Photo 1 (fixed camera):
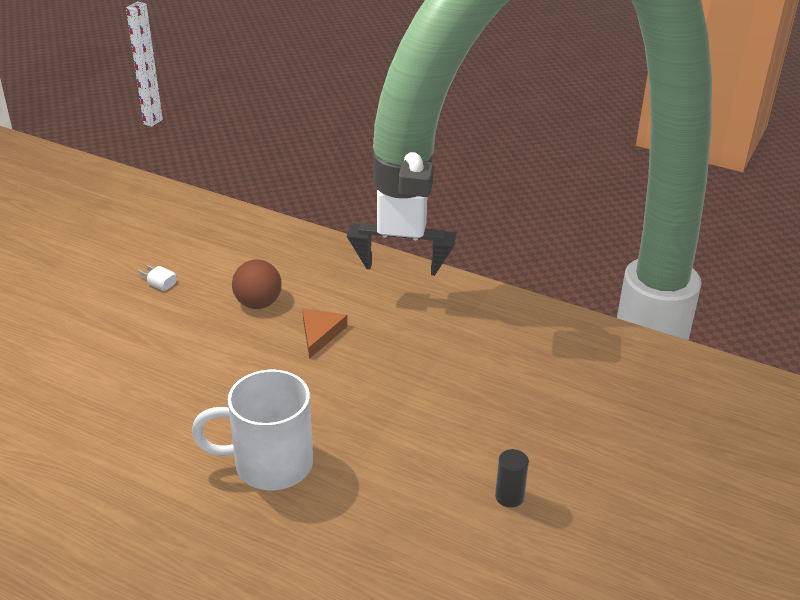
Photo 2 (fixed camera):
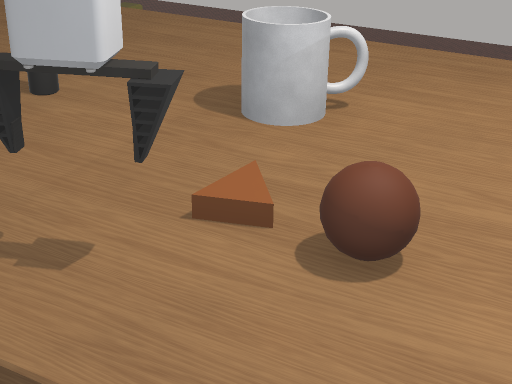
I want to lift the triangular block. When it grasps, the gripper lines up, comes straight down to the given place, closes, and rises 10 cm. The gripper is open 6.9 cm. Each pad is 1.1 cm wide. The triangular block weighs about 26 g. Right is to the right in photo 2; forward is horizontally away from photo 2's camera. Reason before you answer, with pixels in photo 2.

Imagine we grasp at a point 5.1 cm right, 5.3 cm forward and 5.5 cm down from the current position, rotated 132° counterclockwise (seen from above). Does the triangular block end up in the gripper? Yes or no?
Open fingertips: [156, 182] and [205, 221]
Their height above the table: 0.2 cm
Way in: clear.
The fingers overlap it by 1.5 cm from their tips.
They meet a corner or a slope.
That's too steep for friction to hold.
Answer: No
